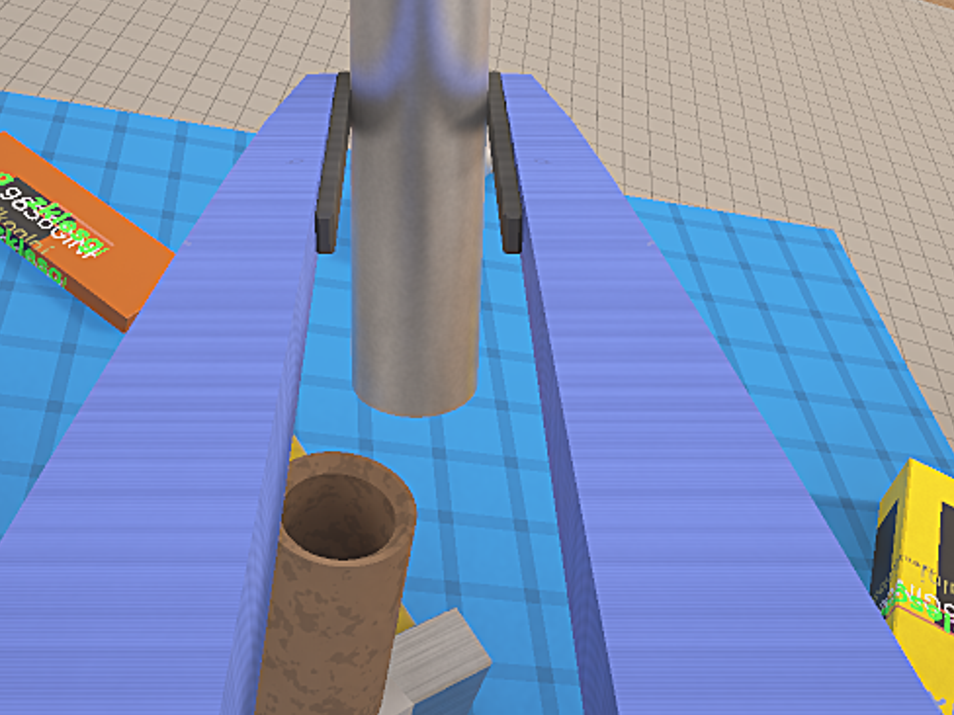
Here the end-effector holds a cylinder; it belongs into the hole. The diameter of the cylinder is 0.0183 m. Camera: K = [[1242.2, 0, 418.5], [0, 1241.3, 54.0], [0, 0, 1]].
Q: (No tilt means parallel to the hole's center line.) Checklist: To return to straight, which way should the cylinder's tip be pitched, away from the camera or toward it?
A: The tip should be pitched 4° away from the camera.
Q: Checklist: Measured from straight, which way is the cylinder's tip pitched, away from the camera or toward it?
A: The tip is pitched 4° toward the camera.
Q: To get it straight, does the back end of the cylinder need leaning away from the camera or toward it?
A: Toward the camera
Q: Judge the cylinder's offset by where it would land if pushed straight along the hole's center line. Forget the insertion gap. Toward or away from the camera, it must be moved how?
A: Away from the camera
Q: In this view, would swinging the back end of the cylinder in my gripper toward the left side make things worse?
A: Yes
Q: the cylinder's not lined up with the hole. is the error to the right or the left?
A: to the right
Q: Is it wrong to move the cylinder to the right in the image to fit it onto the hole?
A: Yes
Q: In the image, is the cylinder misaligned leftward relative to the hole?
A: No
